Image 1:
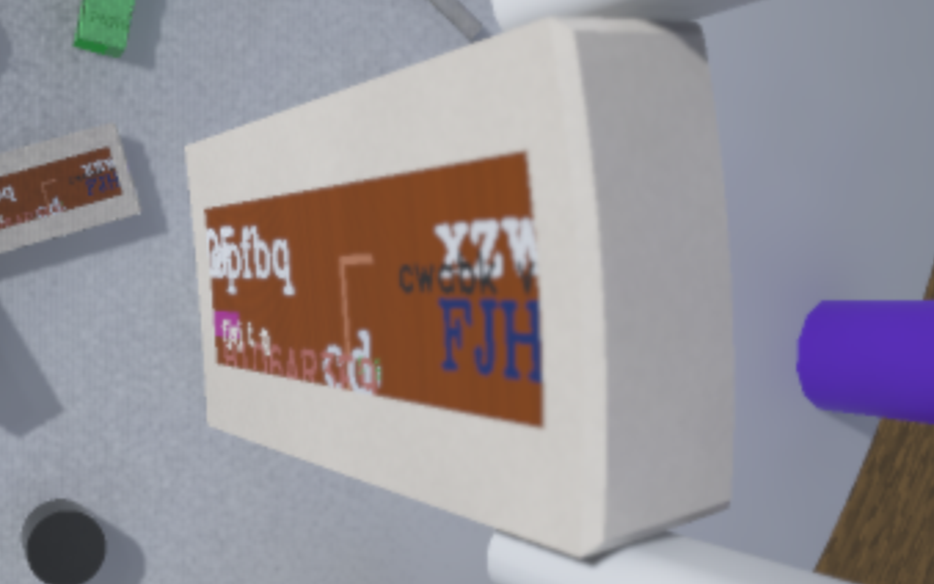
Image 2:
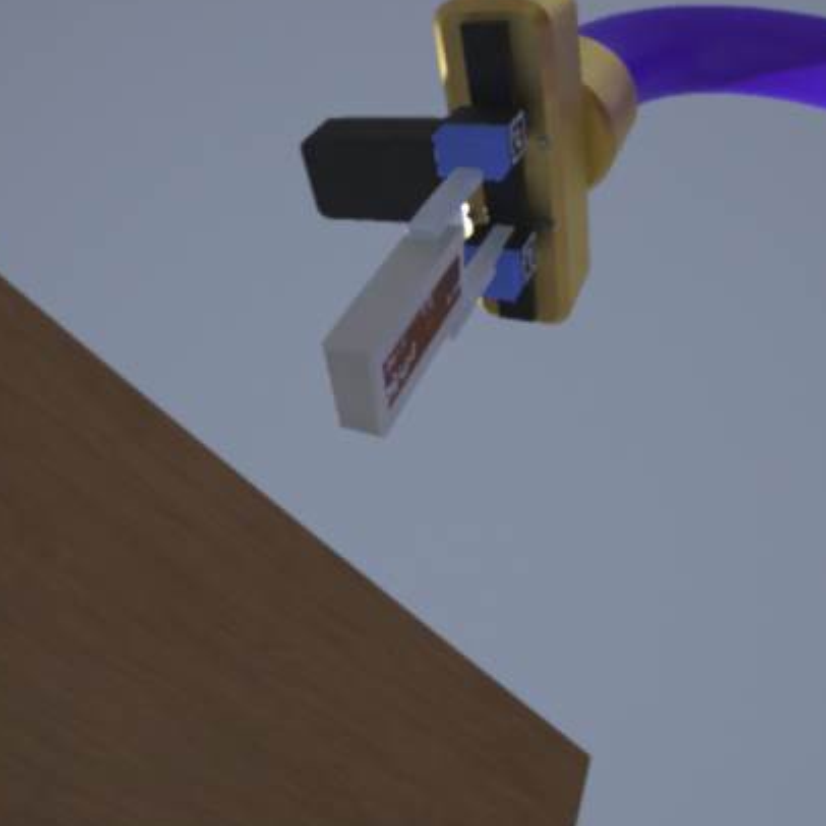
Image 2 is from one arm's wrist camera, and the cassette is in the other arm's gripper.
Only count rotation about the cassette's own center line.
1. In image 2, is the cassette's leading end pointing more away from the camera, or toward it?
Toward

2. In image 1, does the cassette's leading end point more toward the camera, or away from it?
Away

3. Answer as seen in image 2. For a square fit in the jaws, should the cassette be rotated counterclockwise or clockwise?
Counterclockwise
